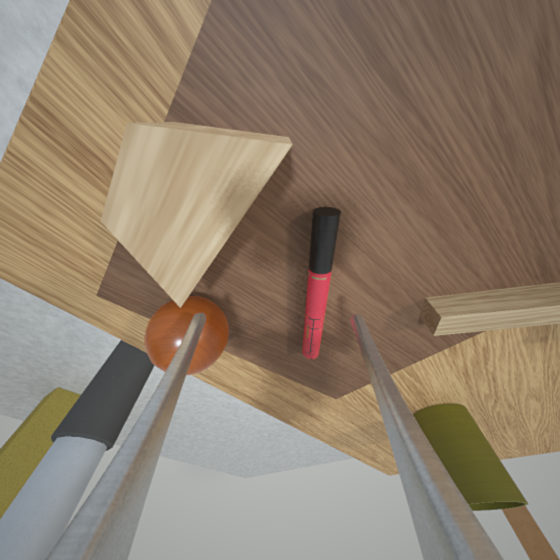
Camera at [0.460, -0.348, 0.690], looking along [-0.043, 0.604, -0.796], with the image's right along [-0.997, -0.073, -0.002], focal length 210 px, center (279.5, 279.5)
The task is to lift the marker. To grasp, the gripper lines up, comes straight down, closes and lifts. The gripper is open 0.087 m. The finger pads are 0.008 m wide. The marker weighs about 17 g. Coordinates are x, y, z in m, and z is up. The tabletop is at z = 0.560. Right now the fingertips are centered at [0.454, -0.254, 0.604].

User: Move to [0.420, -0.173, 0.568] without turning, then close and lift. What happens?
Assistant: It's held firmly, and lifts cleanly.
